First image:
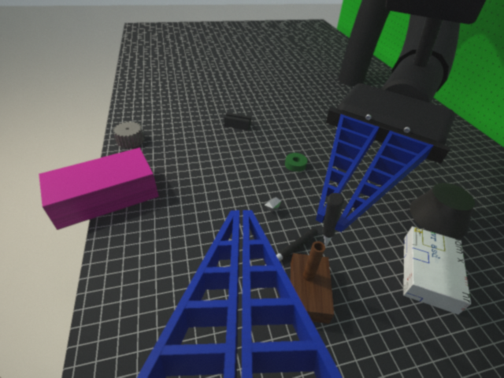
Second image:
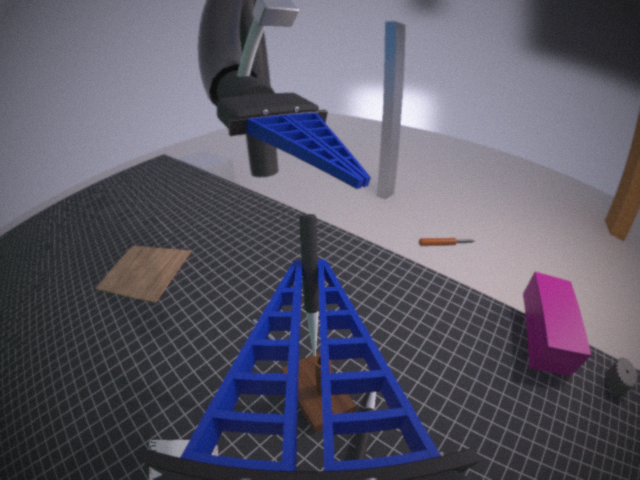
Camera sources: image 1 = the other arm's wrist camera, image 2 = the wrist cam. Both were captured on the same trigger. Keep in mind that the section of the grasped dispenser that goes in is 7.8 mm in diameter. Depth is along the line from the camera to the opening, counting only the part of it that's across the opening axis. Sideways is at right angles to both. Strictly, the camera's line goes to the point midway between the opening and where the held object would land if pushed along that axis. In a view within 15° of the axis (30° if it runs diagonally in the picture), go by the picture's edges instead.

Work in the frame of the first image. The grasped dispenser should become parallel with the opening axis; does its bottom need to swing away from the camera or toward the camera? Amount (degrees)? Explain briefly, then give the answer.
Bottom at (325, 245)
50 mm back along its center line: (330, 225)
If it were straight, that would be at (340, 206)
The difference has a component of 17.7 px toward the camera
At about 0.96 px/mm, that's 17.7 / 0.96 = 18.4 mm
Its top leans asin(18.4 / 50) = 22° that way, so its bottom points away from the camera
So: 22 degrees toward

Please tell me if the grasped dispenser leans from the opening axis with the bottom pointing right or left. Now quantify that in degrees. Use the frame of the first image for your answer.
3 degrees right

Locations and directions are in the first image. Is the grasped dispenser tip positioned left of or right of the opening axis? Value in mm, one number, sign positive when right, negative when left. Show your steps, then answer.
Bottom at (325, 245), opening at (318, 246)
Gap along the axis ≈ 6.5 mm
Pushed straight in, it lands at (324, 249)
Its miss has a component of 6.2 px right
Scale that way ≈ 1.17 px/mm
Offset = 6.2 / 1.17 = 5.3 mm
So: 5.3
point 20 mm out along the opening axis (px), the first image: (323, 232)
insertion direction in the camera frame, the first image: [-0.05, 0.72, 0.69]
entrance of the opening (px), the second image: (322, 360)
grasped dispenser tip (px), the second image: (314, 355)
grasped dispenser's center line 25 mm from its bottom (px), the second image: (312, 324)
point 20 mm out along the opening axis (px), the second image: (322, 344)
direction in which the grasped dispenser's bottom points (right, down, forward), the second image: [0.04, 0.97, 0.23]
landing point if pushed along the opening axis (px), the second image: (314, 360)

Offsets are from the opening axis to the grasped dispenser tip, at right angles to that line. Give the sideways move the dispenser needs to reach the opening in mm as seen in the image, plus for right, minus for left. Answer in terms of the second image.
+5.4 mm

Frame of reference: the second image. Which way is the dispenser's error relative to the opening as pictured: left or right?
Left

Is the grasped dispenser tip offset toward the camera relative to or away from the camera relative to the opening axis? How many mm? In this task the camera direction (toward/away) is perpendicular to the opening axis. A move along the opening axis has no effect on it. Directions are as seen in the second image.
0.5 mm away

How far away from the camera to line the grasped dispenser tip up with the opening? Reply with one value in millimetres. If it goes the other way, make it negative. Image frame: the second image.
-0.5
